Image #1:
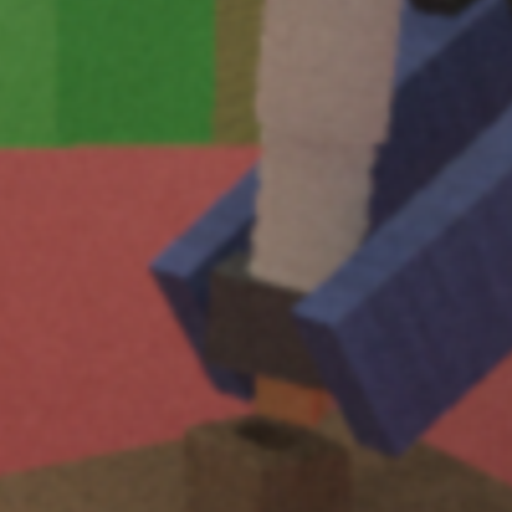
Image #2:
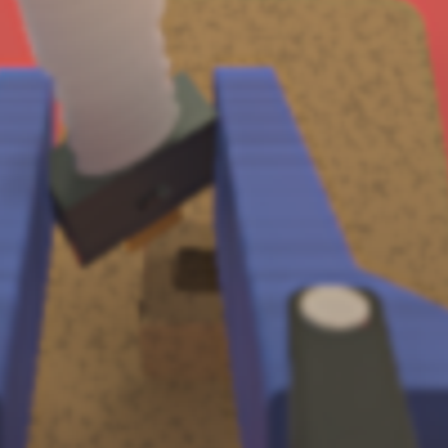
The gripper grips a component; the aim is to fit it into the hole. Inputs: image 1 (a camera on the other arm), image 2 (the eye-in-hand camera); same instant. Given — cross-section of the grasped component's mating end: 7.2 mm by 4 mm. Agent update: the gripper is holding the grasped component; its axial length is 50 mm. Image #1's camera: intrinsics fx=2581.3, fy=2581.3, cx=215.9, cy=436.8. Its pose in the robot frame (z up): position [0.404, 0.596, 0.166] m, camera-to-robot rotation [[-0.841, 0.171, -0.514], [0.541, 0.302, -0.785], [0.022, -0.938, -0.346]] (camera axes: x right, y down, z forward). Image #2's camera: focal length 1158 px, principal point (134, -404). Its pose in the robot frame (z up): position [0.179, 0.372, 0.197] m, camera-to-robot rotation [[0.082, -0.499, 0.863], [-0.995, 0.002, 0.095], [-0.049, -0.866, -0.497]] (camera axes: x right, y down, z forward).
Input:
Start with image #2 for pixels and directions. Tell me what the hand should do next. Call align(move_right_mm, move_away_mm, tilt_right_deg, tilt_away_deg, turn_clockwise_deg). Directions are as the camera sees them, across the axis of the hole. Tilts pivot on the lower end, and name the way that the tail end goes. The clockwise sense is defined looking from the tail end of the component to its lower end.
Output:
align(6.6, -2.5, 6, 0, 34)
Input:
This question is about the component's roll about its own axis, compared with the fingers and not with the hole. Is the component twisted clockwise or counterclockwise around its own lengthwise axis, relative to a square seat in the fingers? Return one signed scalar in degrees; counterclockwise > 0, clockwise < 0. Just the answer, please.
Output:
30
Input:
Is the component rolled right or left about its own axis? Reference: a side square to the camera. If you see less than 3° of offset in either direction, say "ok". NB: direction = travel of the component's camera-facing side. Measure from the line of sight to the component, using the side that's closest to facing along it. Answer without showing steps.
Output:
Right
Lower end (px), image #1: (290, 413)
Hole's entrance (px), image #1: (267, 436)
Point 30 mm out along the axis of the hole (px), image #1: (275, 171)
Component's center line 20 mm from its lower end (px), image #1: (308, 239)
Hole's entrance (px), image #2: (210, 270)
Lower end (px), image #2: (148, 224)
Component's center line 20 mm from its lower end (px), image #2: (120, 108)
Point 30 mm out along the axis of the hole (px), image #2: (205, 94)
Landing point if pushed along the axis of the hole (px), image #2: (150, 251)
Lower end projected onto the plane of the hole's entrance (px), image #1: (288, 458)
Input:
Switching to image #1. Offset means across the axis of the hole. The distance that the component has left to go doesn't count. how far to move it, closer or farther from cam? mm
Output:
farther, 6.6 mm
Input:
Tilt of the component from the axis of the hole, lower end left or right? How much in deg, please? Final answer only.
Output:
4° left
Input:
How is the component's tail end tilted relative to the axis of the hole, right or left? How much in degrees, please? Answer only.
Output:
4° right
